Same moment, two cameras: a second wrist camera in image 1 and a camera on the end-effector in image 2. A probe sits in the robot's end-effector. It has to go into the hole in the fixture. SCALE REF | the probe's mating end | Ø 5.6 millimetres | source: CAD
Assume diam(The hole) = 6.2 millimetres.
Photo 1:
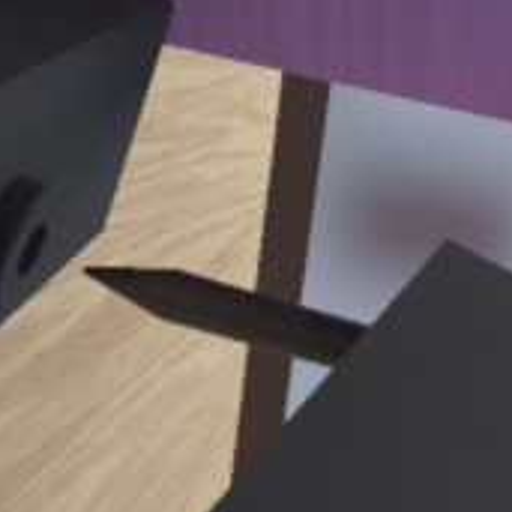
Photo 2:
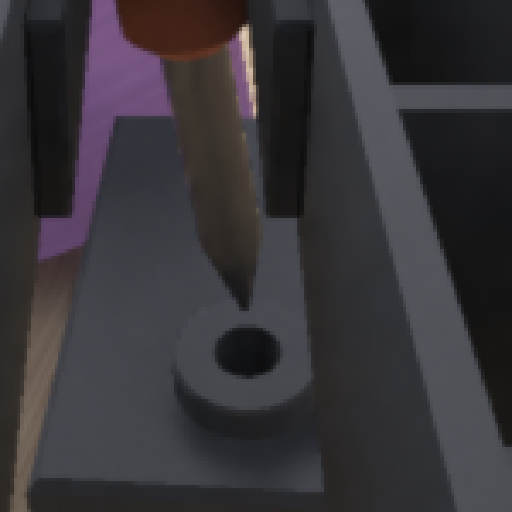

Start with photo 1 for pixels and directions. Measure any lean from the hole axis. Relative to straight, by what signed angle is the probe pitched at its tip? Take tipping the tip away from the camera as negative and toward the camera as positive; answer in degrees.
-3°
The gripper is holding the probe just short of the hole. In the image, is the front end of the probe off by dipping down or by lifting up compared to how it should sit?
down
